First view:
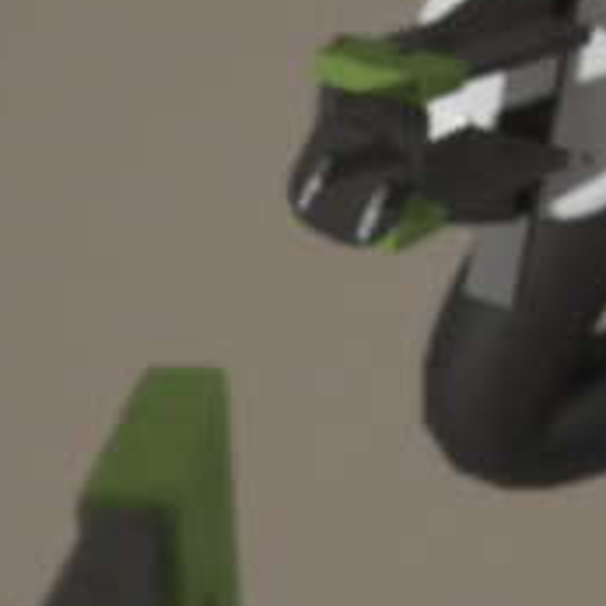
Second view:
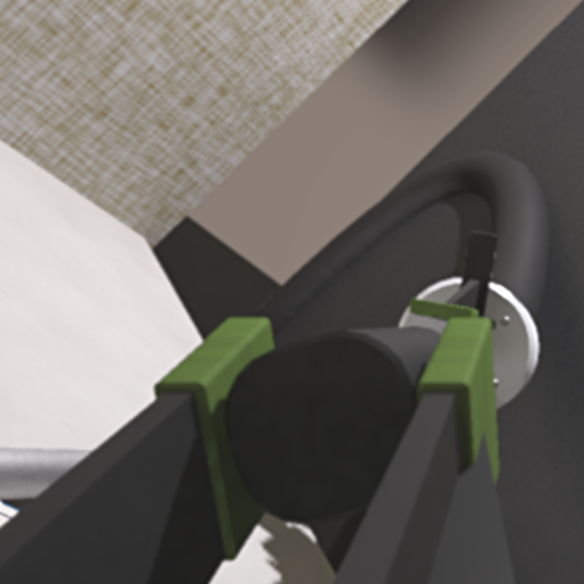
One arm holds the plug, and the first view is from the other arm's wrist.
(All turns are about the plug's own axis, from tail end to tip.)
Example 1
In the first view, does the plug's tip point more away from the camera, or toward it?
toward
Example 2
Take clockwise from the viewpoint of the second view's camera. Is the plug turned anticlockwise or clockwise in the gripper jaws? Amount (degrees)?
17.3° anticlockwise
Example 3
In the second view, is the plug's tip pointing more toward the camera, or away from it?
away
